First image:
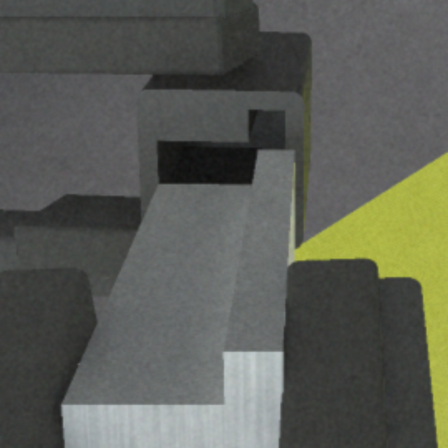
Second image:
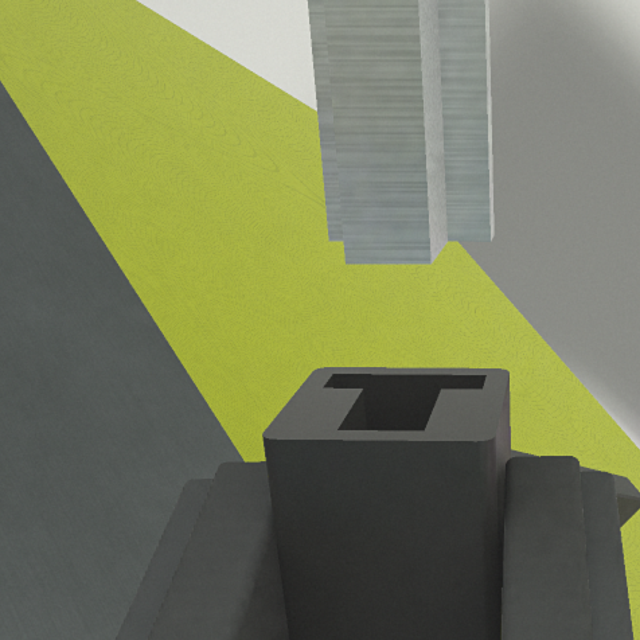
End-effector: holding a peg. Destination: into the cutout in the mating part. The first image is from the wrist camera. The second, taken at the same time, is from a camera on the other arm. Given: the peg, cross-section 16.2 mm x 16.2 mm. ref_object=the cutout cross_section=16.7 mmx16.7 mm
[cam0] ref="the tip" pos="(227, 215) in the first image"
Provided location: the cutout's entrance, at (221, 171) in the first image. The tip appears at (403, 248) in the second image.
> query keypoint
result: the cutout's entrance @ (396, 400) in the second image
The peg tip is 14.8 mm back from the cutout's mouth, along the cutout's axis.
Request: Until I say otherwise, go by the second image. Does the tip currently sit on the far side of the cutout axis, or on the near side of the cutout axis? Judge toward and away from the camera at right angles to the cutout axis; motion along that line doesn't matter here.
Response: Far side

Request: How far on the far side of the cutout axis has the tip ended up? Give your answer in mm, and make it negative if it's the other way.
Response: 1.7

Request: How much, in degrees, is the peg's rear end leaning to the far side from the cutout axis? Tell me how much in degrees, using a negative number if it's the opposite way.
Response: 1

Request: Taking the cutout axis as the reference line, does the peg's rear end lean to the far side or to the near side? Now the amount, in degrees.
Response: 1° to the far side
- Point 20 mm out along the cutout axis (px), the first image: (206, 217)
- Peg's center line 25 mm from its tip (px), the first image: (210, 289)
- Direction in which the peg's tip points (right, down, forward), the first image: [-0.04, -0.35, 0.94]
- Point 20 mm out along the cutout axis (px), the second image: (381, 195)
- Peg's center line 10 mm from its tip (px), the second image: (396, 138)
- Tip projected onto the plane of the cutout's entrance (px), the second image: (412, 393)
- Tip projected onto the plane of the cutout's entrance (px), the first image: (237, 181)

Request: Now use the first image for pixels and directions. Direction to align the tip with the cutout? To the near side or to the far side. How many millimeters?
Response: 0.6 mm to the near side

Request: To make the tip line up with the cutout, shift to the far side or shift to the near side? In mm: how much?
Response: 0.6 mm to the near side
